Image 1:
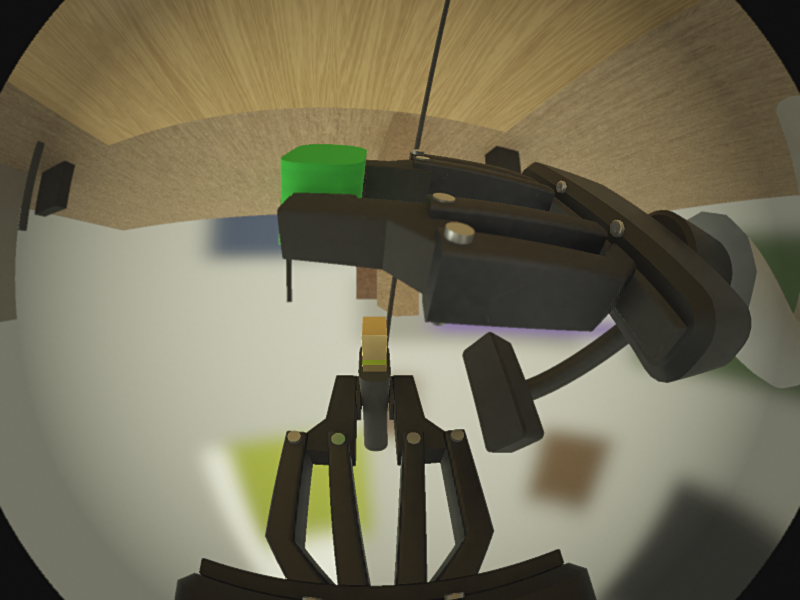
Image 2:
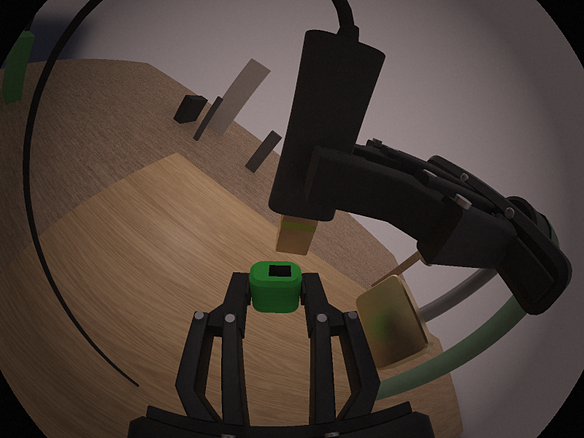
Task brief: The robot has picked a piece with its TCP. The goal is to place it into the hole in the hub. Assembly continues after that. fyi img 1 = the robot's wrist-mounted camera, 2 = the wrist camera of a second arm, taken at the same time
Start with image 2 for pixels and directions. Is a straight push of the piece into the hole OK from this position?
No. Swing the piece's rear end 9 degrees to the left and 5 degrees away from the viewer, pivoting on its tip. Shift the piece 4.3 mm to the left and 18.3 mm away from the viewer. Then guide it straight in.
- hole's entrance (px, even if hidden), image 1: (322, 238)
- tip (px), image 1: (374, 325)
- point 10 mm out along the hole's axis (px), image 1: (322, 266)
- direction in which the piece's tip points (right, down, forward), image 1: [0.05, -0.86, -0.51]
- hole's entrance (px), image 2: (279, 270)
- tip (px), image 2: (290, 246)
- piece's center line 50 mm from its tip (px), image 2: (329, 106)
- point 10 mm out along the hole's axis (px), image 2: (280, 256)
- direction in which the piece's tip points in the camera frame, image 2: [-0.21, 0.81, 0.54]
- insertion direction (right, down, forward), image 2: [-0.05, 0.88, 0.47]
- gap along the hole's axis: 29.8 mm
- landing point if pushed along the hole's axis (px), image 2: (287, 297)
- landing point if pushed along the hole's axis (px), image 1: (384, 250)
